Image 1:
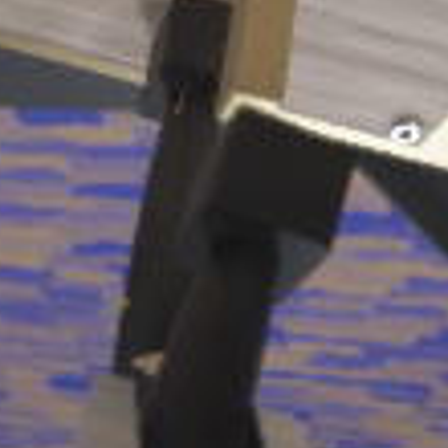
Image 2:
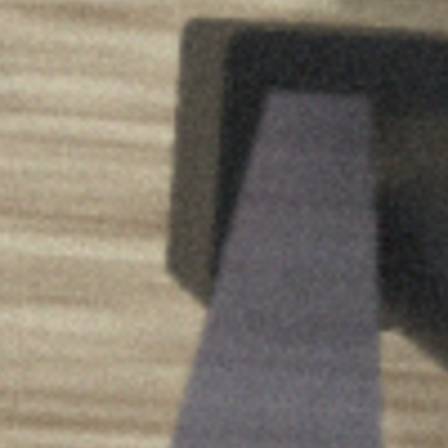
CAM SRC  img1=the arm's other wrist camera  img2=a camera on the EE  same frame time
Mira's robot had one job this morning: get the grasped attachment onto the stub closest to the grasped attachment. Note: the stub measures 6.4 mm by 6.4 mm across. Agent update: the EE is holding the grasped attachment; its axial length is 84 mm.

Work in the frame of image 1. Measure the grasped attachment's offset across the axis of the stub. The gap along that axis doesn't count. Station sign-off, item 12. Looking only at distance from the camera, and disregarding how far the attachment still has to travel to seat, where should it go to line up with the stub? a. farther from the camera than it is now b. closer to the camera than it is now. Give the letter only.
a
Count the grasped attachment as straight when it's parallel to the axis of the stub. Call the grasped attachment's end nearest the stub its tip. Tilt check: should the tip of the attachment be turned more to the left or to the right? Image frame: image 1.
left
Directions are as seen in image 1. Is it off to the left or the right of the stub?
right
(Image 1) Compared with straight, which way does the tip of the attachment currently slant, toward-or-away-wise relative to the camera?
Away from the camera
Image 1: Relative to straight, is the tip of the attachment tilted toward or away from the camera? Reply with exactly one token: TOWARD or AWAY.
AWAY
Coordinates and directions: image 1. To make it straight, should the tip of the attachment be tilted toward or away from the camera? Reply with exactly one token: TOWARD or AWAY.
TOWARD
